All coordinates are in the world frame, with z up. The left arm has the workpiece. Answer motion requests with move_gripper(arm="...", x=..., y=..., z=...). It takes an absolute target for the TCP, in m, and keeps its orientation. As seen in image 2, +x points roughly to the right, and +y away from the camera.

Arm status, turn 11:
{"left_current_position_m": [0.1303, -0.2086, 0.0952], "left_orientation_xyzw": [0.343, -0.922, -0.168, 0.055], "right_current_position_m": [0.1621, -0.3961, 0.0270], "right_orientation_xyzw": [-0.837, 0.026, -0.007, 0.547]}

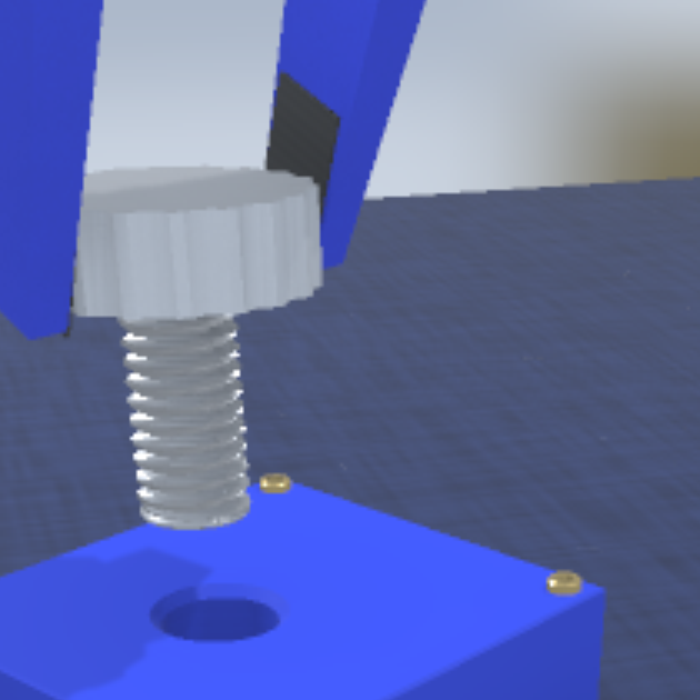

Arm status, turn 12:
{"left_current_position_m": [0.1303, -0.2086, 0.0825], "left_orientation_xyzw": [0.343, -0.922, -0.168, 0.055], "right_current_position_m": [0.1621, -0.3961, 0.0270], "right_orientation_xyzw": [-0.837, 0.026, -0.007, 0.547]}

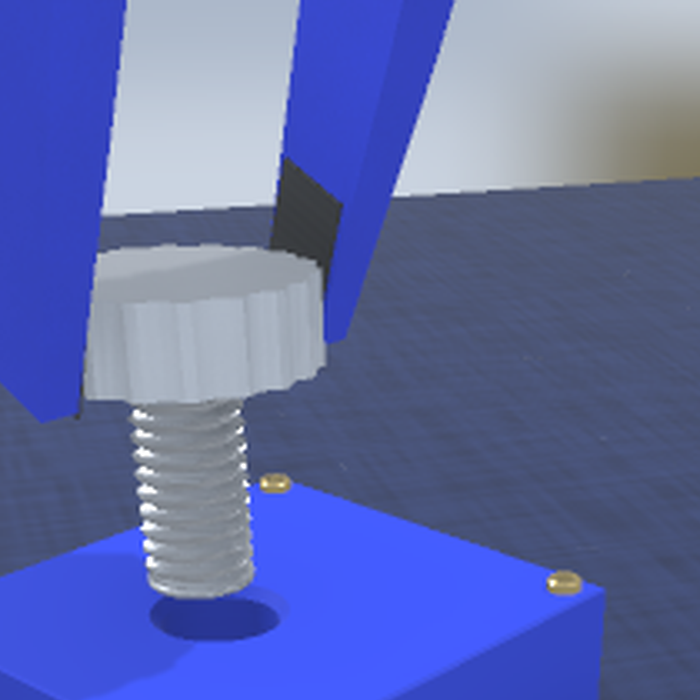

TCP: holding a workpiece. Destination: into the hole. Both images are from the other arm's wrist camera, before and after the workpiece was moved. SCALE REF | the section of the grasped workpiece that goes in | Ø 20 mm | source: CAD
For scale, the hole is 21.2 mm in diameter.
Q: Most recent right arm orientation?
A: [-0.837, 0.026, -0.007, 0.547]
